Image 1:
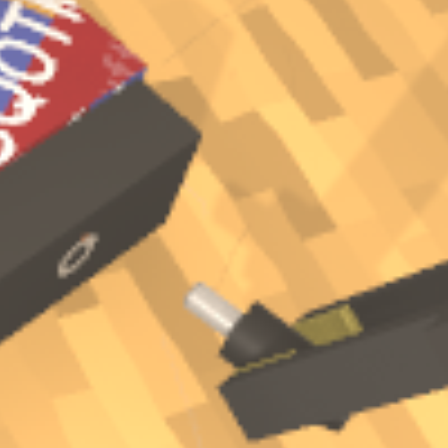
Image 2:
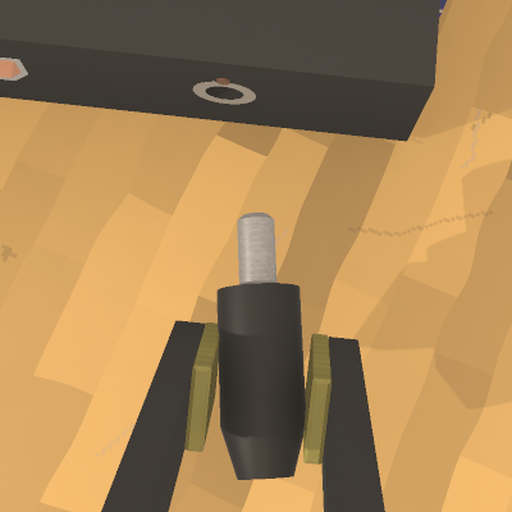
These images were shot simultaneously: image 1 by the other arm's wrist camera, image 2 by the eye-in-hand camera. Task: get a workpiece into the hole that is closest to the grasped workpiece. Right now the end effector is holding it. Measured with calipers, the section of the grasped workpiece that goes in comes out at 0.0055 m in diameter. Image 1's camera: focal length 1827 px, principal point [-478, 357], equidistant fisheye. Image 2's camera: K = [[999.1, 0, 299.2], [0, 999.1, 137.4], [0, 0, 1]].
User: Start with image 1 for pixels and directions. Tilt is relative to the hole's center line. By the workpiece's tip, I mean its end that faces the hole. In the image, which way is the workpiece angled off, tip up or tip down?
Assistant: Tip down
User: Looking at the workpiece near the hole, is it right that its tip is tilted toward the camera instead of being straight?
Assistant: Yes
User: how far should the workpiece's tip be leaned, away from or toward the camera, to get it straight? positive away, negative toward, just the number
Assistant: +5°
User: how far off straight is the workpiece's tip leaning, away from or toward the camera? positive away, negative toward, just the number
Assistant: -5°
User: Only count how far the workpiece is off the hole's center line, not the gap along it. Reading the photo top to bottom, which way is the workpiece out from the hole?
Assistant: Toward the top
